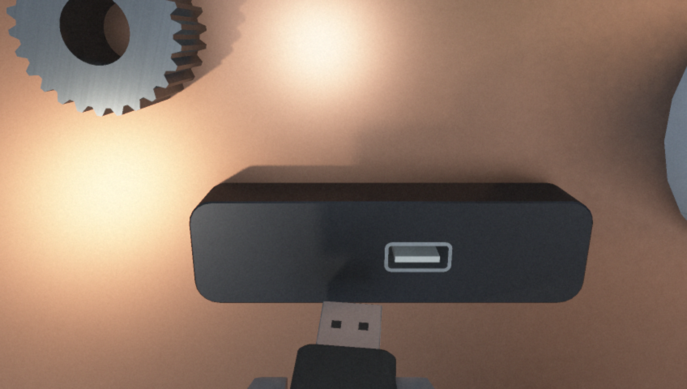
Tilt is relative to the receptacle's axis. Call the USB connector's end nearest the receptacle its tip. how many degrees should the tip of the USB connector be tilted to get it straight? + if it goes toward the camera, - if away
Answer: -19°
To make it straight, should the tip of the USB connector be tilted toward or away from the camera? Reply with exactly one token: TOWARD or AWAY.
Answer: AWAY
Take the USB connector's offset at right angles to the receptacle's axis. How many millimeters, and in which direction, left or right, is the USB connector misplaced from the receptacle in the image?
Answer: 15.3 mm, left
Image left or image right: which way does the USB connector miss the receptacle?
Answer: Image left
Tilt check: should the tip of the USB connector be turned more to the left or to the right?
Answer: left
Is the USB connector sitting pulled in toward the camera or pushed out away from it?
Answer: Pushed out away from the camera, 5.7 mm.
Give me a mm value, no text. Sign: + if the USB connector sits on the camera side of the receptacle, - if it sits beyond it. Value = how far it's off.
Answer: -5.7
